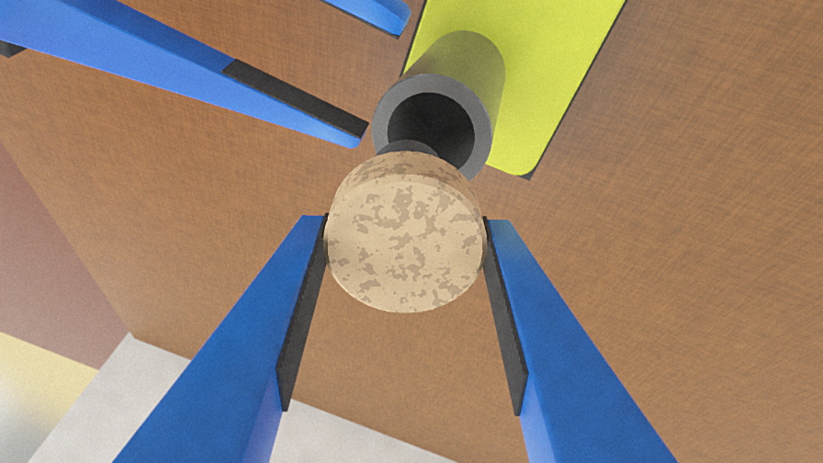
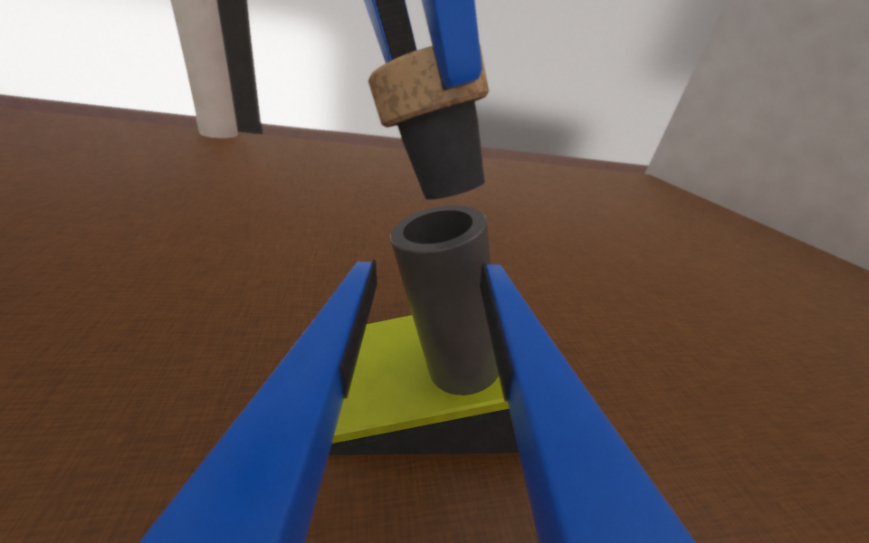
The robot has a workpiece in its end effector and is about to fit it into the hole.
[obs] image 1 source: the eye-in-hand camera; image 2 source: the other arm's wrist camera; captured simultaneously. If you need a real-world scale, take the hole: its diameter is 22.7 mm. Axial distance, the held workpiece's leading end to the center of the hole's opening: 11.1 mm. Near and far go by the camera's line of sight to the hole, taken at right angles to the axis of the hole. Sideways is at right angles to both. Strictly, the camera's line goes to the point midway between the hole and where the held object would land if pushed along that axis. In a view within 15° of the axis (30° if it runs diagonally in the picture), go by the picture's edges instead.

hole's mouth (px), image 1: (430, 136)
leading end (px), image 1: (406, 175)
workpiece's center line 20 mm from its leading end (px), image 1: (405, 215)
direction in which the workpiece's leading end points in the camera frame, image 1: [0.00, -0.51, 0.86]
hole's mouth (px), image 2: (437, 225)
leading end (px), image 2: (454, 189)
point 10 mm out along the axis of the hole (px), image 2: (431, 196)
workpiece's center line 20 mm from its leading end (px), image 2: (436, 118)
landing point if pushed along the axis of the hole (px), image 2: (459, 223)
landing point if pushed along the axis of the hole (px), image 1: (416, 158)
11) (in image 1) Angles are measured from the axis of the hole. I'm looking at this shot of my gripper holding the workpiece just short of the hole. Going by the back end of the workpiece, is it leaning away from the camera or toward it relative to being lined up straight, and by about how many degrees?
Toward the camera, 6°
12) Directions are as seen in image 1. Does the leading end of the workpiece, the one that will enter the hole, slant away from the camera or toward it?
away
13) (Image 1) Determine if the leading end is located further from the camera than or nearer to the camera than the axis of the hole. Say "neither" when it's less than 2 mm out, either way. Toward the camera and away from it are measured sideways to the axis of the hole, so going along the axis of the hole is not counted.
further
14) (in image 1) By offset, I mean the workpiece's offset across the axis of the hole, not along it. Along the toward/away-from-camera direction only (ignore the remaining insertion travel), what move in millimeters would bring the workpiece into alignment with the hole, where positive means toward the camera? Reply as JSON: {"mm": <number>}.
{"mm": 7.1}
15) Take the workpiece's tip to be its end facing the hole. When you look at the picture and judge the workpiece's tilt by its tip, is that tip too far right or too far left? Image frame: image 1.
The tip is too far left.
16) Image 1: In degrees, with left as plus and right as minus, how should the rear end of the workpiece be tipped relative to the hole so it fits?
+11°
